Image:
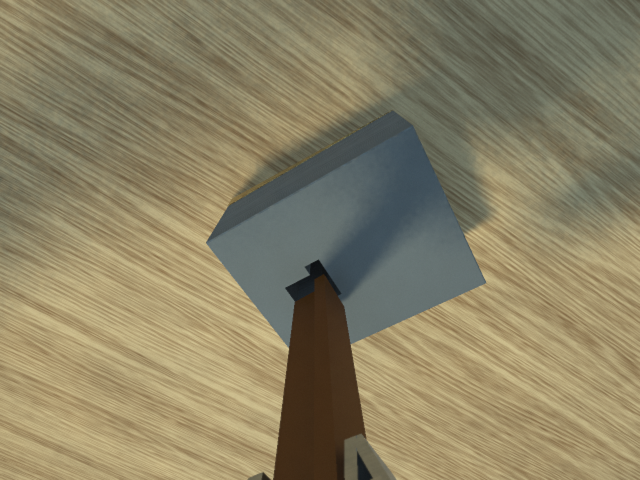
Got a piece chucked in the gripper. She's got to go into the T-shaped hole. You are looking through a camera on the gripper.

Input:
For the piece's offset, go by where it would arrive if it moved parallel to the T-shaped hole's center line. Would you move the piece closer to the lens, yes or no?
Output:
Yes
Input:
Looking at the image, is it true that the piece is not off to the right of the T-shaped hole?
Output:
No
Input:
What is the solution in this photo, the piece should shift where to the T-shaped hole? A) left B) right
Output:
A
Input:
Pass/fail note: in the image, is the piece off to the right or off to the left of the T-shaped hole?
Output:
Off to the right
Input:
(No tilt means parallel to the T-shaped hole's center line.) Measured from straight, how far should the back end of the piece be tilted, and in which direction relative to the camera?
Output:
10°, away from the camera
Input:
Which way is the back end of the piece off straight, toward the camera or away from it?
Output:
Toward the camera, by 10°.
